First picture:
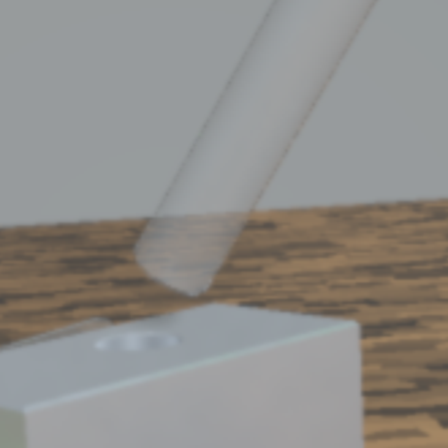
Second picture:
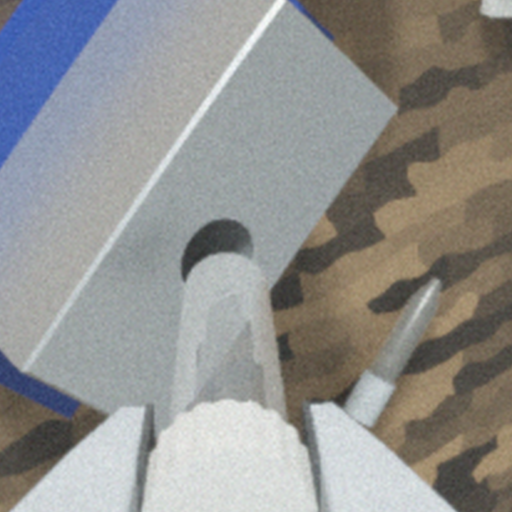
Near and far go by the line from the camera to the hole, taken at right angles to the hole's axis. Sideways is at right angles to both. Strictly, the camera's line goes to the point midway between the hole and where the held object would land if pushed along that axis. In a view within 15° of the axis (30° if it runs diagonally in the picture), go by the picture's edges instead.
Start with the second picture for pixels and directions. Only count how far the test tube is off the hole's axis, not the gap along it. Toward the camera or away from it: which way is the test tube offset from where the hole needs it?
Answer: Toward

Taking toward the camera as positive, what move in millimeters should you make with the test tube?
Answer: -4.6 mm

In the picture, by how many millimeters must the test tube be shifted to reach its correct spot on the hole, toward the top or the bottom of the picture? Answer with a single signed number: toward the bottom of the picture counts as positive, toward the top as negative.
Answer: -4.2 mm

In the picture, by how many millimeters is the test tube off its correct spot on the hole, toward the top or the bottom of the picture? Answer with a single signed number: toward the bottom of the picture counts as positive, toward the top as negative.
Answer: +4.2 mm

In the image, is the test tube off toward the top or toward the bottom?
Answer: Bottom

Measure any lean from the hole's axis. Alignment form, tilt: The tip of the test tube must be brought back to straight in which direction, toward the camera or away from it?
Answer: The tip must be brought back 32° toward the camera.
